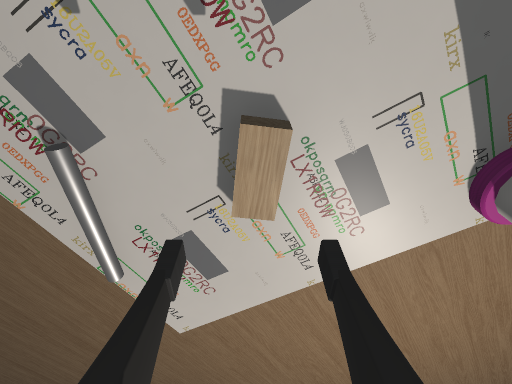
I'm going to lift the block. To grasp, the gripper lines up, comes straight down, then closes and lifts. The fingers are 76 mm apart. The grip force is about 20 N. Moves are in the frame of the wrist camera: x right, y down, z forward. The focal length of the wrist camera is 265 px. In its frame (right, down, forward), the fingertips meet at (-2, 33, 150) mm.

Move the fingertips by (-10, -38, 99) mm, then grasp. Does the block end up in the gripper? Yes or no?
No

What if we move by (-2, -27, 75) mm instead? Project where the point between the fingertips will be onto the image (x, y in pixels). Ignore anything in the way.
(251, 199)

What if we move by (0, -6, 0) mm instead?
(252, 240)

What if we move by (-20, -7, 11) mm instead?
(219, 234)

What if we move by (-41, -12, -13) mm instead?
(173, 233)

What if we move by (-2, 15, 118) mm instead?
(252, 240)

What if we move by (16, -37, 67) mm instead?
(273, 187)

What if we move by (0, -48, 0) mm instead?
(252, 166)

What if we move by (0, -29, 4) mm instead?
(252, 199)
